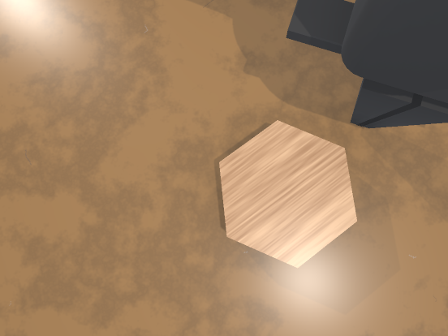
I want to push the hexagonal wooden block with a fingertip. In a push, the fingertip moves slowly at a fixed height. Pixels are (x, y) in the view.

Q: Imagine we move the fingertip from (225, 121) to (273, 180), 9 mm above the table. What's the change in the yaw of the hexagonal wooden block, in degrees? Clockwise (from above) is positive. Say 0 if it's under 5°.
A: 0
